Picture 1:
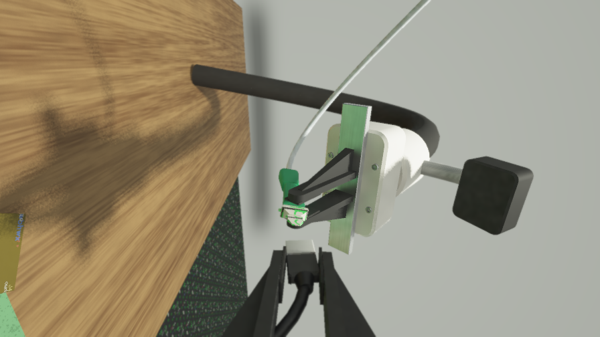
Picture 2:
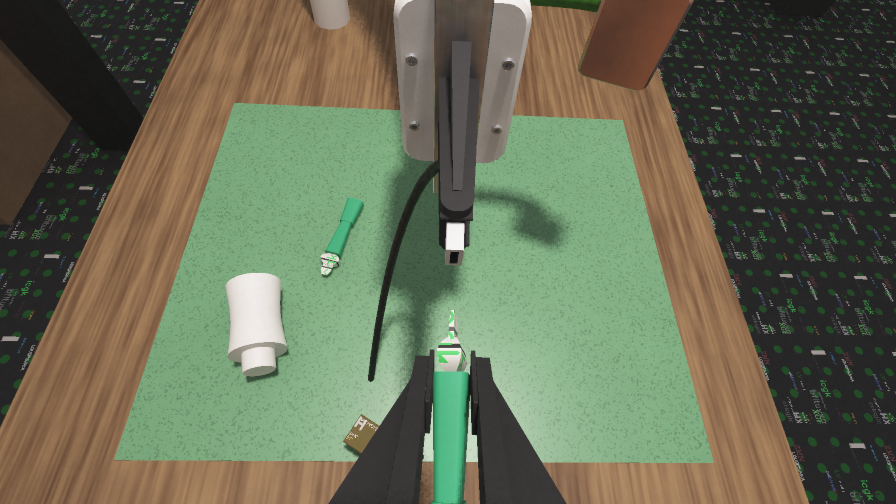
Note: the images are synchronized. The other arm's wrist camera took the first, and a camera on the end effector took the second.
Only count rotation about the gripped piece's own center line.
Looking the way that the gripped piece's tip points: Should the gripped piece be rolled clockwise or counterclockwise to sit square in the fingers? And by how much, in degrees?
Clockwise, 8.1 deg
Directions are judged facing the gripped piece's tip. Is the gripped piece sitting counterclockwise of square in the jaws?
No
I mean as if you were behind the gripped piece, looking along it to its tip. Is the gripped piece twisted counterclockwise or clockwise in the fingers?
Counterclockwise
